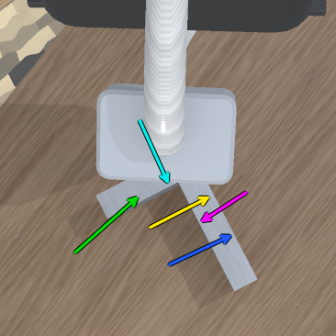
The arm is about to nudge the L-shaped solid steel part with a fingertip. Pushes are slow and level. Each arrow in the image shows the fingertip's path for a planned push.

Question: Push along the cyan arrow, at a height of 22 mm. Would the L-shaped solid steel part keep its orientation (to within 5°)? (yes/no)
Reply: yes
